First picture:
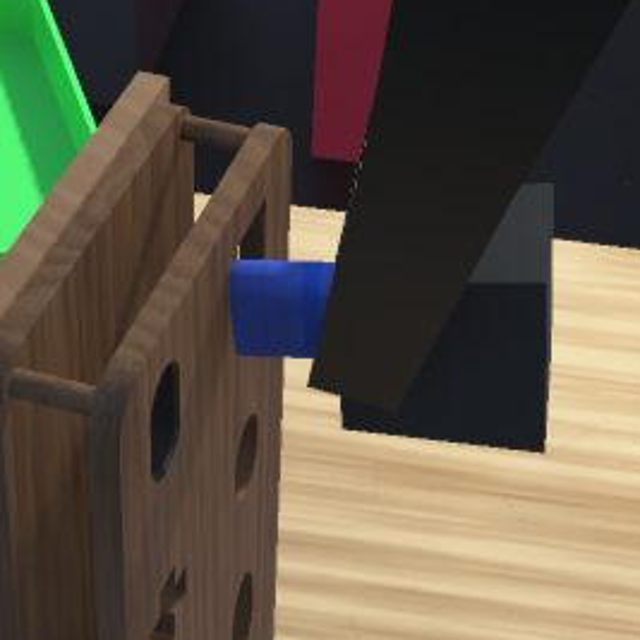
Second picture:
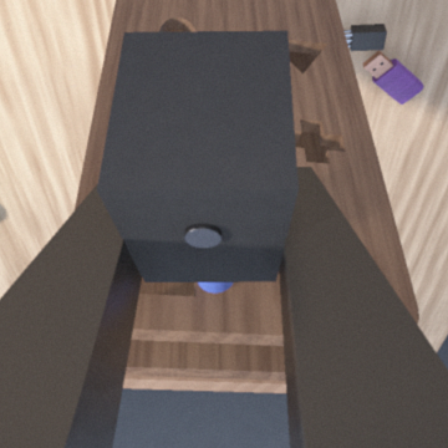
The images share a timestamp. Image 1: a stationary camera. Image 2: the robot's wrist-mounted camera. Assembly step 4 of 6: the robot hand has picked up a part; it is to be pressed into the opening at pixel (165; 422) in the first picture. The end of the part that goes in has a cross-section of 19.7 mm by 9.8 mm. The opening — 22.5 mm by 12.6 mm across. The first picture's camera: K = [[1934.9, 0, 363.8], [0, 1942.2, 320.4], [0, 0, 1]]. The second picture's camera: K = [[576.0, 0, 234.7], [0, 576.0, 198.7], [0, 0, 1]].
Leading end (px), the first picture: x=236, y=308
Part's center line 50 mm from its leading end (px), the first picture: x=505, y=316
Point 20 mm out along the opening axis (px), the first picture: x=275, y=448
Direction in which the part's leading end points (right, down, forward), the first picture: [-0.99, -0.03, 0.12]
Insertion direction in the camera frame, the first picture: [-0.96, -0.22, 0.18]
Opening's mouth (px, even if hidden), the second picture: x=336, y=267
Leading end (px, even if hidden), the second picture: x=216, y=259
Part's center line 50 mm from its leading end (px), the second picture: x=204, y=132
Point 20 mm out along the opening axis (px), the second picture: x=359, y=221
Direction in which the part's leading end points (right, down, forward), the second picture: [0.02, 0.56, 0.83]
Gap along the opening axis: 1.6 mm
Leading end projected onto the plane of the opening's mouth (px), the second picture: x=215, y=263
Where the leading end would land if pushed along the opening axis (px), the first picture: x=227, y=306

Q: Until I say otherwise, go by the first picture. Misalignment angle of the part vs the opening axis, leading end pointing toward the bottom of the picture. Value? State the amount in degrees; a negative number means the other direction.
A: 11

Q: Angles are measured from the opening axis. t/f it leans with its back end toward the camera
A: false

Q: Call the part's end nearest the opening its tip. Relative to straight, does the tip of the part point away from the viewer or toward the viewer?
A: toward

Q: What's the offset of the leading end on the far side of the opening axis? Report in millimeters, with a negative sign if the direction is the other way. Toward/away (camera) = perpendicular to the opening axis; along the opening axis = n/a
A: 23.5

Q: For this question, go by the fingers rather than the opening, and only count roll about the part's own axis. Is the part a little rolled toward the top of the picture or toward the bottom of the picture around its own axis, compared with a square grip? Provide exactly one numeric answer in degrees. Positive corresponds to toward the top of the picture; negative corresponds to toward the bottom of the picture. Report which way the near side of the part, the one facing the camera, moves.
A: 0

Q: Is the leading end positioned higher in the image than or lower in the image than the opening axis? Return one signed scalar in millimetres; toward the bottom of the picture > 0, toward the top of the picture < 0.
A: -22.7

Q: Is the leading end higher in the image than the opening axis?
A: Yes

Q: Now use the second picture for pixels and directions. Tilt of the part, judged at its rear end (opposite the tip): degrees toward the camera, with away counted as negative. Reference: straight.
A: 9°

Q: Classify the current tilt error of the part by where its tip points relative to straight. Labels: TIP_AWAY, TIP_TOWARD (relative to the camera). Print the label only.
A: TIP_AWAY
